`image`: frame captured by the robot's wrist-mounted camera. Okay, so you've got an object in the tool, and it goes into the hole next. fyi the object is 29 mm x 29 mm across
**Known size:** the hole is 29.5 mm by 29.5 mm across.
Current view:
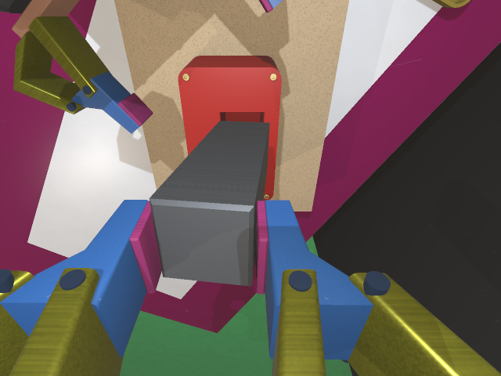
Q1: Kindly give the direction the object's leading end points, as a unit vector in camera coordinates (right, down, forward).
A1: [0.13, -0.45, 0.88]

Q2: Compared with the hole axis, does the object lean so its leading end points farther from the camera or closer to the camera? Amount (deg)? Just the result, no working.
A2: 7.2° farther

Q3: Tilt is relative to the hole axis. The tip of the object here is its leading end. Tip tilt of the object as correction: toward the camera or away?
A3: As correction, the tip should be tilted 7.2° toward the camera.

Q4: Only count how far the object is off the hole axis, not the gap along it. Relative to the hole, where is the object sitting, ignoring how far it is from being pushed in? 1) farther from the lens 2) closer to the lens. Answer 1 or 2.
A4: 2

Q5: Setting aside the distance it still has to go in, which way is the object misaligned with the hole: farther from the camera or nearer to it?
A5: Nearer

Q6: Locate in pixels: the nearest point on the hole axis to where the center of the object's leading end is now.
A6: x=241, y=152

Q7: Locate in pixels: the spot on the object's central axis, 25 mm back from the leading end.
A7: x=238, y=160

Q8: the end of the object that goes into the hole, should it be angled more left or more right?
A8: left

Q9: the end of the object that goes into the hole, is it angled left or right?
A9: right

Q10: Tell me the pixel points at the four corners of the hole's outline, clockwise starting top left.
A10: x=220, y=112, x=264, y=112, x=262, y=152, x=222, y=152

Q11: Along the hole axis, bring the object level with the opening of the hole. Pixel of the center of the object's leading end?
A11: x=244, y=126

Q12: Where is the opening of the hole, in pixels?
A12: x=242, y=133

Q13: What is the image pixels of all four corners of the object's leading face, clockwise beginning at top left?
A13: x=222, y=122, x=267, y=124, x=265, y=167, x=223, y=164

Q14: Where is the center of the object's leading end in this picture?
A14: x=244, y=145
